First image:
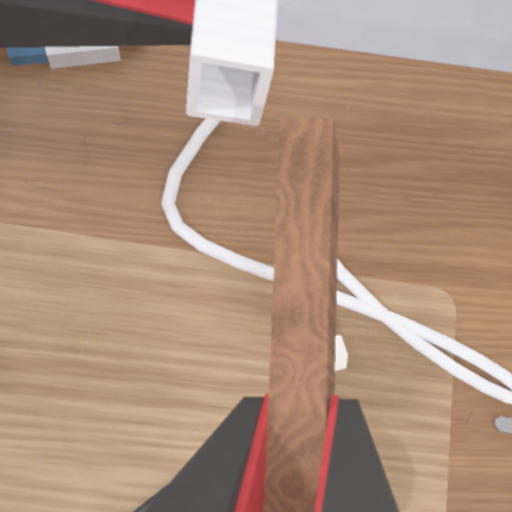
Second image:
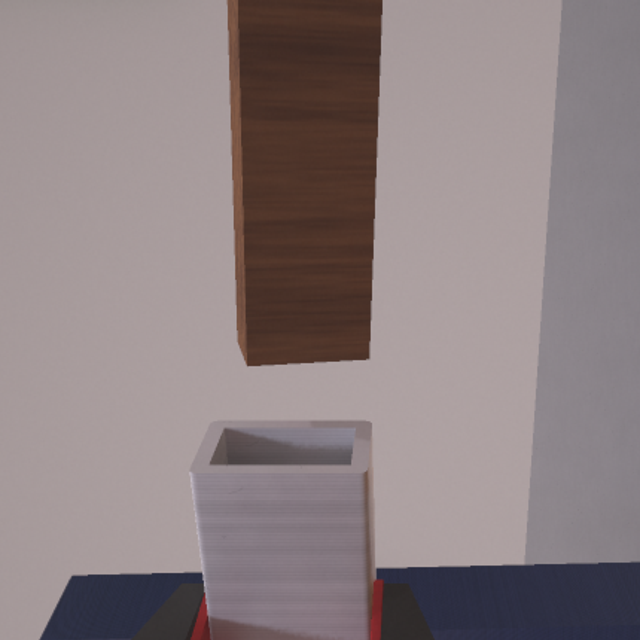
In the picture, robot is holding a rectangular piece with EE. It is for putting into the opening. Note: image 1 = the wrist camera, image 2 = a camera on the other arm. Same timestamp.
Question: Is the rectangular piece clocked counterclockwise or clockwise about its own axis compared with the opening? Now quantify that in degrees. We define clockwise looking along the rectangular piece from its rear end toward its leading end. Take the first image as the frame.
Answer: counterclockwise, 17°

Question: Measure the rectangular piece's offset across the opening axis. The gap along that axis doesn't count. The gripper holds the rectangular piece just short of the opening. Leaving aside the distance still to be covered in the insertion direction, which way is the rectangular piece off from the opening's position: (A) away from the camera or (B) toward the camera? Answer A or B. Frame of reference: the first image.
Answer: A

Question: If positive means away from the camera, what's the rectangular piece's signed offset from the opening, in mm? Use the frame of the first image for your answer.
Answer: +2.5 mm

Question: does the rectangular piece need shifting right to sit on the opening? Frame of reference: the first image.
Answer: no

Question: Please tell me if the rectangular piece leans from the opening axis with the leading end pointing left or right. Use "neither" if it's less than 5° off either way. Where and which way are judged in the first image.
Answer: neither

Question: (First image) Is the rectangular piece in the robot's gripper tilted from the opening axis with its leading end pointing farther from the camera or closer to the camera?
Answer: closer
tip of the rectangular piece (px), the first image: [311, 138]
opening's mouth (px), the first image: [227, 93]
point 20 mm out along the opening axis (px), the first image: [219, 190]
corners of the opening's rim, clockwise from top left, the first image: [202, 62], [260, 72], [249, 119], [197, 111]
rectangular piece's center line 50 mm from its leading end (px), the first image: [303, 397]
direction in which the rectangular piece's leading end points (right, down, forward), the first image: [0.00, -0.97, 0.23]
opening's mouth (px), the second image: [285, 445]
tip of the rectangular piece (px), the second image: [302, 350]
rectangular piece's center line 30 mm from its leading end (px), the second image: [303, 123]
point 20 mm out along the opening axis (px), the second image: [273, 292]
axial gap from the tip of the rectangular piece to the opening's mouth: 6.4 mm
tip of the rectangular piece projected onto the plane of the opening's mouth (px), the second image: [305, 392]
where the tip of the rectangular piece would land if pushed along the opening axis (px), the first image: [312, 109]

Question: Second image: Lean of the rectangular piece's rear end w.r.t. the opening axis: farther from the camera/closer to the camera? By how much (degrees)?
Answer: farther, 1°

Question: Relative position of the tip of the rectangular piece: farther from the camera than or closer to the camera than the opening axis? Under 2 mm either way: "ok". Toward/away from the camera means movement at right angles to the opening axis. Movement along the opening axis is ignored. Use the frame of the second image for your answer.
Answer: farther
